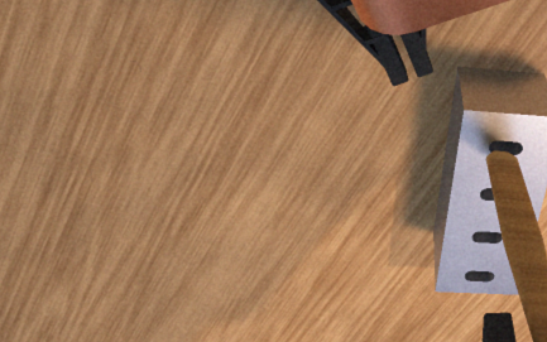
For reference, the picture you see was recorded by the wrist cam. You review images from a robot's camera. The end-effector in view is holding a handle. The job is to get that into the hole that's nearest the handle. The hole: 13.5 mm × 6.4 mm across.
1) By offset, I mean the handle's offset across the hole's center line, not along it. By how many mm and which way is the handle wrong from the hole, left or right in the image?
3 mm left
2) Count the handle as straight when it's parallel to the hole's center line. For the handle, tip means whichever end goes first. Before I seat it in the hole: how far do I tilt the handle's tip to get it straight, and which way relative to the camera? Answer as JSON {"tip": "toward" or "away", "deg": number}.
{"tip": "toward", "deg": 6}
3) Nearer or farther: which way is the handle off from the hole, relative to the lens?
Farther
